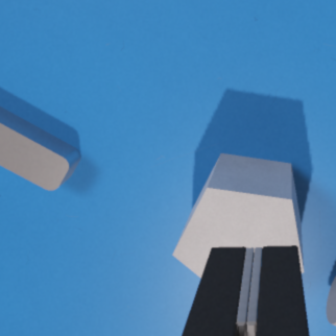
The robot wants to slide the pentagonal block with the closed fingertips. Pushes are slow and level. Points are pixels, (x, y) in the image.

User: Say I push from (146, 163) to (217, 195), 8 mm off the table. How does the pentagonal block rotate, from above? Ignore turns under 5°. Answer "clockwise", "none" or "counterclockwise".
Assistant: none
